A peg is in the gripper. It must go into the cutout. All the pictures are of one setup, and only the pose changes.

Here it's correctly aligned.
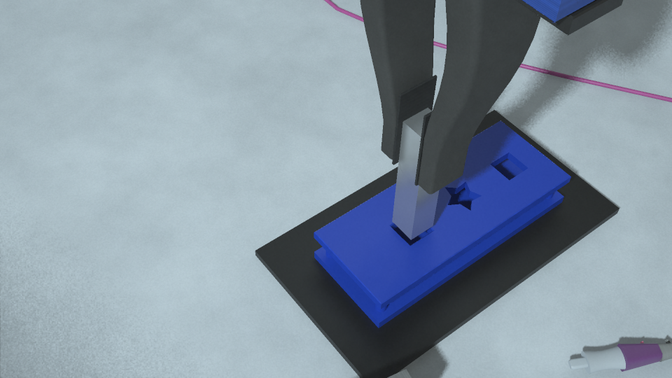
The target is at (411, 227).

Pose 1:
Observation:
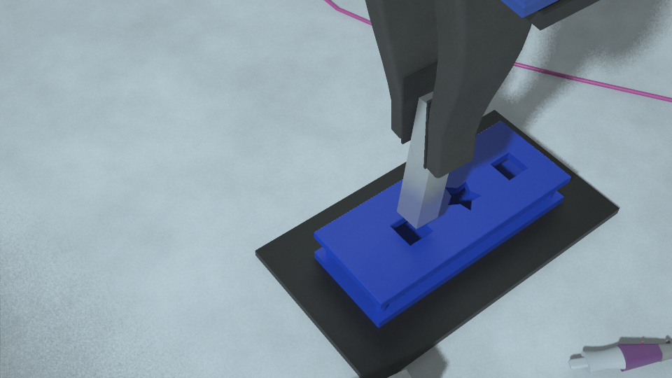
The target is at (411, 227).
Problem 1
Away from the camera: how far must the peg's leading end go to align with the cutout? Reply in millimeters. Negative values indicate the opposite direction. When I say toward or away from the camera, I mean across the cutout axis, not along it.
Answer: -1
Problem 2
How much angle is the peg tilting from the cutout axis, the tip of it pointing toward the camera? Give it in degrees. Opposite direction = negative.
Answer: 7
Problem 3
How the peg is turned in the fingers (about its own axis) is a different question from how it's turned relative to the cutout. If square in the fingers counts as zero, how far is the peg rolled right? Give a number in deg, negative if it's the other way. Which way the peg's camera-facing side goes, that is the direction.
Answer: 6
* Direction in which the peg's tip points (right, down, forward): [-0.09, 0.73, 0.68]
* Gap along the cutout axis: 9 mm

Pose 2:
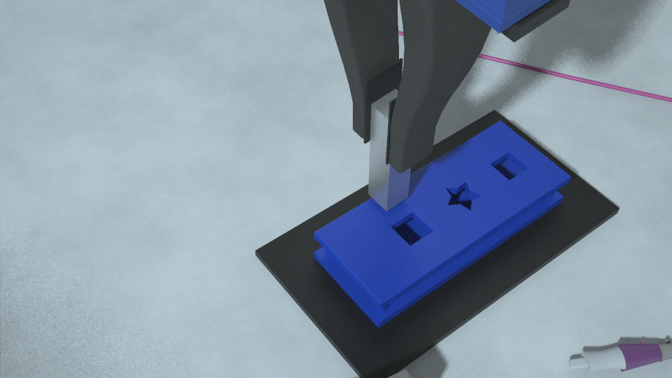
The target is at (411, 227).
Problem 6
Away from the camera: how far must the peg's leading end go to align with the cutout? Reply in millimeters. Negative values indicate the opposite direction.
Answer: -14
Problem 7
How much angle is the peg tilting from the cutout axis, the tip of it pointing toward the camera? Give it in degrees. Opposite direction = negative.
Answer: -6
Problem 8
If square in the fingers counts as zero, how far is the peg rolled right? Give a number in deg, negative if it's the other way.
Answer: 0
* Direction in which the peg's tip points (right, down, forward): [0.01, 0.58, 0.82]
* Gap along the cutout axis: 3 mm

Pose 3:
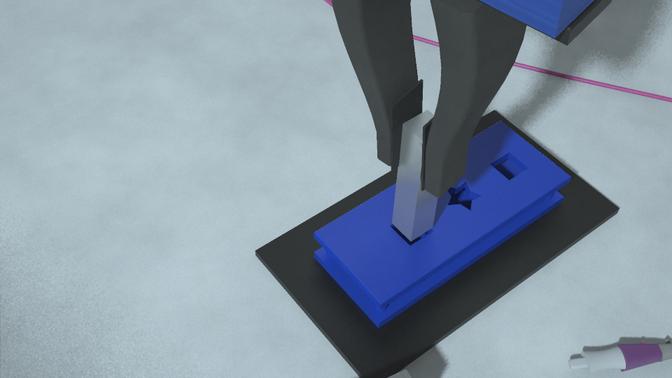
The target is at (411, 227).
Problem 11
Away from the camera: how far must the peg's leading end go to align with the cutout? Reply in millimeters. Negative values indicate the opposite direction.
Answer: 0
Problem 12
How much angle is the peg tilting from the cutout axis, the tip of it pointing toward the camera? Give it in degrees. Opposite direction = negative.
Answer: 0
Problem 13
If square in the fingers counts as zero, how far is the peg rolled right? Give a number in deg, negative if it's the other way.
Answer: -10
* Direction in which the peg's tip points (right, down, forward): [-0.01, 0.65, 0.76]
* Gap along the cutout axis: 2 mm

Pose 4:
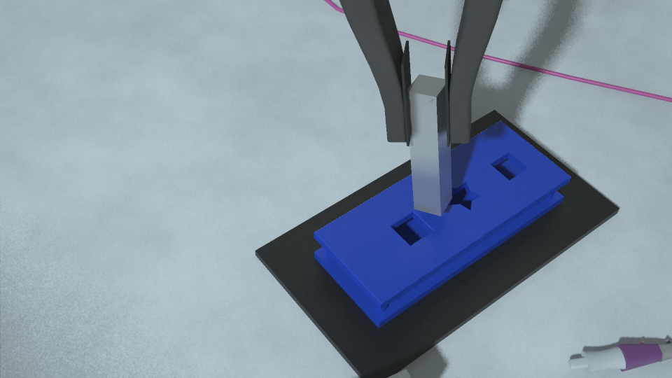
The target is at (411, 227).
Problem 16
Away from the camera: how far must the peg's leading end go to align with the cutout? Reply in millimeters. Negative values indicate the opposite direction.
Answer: -9
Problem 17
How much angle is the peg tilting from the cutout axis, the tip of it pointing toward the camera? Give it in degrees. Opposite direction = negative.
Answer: 8
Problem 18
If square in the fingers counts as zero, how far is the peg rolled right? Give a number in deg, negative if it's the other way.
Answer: -19
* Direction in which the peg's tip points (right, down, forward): [0.11, 0.77, 0.63]
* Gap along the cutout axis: 8 mm
